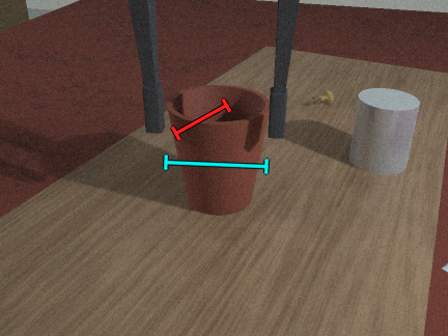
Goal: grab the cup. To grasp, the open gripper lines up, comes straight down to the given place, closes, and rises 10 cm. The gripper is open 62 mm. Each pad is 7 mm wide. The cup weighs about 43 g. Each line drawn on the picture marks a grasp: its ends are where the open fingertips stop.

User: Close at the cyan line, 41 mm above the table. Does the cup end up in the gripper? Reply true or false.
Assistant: false
